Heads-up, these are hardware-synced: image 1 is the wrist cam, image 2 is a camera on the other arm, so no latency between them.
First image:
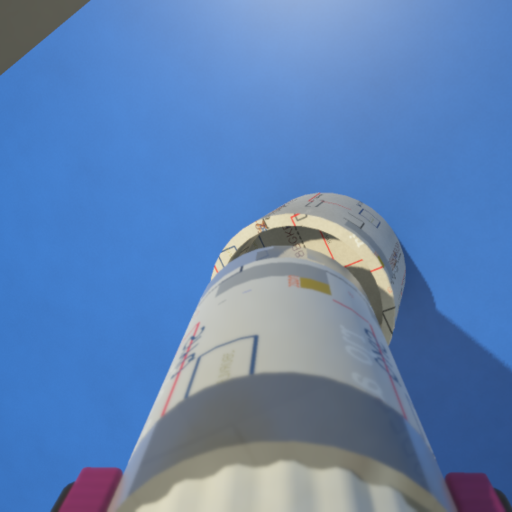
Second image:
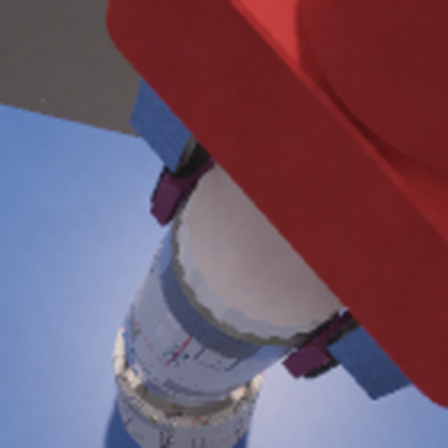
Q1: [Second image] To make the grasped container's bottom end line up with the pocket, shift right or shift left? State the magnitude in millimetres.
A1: right, 1 mm
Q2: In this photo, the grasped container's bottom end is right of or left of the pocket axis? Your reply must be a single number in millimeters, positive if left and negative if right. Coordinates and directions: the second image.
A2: 1
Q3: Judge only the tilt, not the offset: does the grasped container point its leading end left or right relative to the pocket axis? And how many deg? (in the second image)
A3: left, 12 degrees
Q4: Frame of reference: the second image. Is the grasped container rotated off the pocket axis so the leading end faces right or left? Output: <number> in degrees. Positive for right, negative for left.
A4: -12
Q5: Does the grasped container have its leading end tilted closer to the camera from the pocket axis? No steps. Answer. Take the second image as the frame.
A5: no
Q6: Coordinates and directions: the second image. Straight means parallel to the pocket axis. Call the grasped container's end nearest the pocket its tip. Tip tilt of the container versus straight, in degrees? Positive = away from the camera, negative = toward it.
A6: +11°
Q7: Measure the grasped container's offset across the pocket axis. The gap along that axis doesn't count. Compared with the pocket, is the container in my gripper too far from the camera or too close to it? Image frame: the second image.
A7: It's too close to the camera.
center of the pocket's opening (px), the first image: [297, 308]
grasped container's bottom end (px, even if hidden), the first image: [284, 329]
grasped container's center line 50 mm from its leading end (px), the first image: [283, 419]
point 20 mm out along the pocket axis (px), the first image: [280, 330]
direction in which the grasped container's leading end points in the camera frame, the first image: [0.02, -0.25, 0.97]
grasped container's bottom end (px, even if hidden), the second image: [188, 340]
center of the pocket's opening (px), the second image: [189, 355]
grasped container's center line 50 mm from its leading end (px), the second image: [220, 303]
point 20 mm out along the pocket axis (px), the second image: [191, 333]
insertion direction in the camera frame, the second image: [0.00, 0.45, 0.90]
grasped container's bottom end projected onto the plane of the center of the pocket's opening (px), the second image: [187, 357]
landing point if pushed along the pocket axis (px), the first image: [297, 311]
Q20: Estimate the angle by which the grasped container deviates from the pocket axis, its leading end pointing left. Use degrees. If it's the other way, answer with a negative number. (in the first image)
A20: 16
